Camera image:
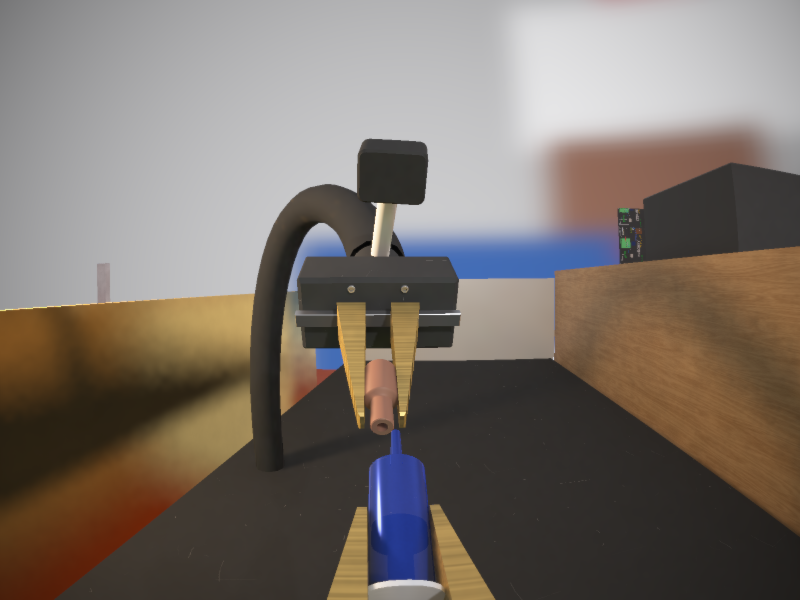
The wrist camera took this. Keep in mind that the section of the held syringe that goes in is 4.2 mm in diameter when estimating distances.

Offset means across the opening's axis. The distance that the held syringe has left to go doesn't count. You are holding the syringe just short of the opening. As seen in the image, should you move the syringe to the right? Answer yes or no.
No
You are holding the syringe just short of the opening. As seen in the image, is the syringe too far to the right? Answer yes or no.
Yes
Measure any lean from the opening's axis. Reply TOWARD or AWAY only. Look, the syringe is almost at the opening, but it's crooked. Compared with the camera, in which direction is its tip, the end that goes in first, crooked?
TOWARD
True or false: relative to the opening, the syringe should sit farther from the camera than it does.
True
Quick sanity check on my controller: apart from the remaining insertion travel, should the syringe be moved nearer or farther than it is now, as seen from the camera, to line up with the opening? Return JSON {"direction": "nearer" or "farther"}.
{"direction": "farther"}
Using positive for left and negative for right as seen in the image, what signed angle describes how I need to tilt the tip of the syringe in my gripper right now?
1.8°
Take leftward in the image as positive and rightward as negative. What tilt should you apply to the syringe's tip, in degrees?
1.8°
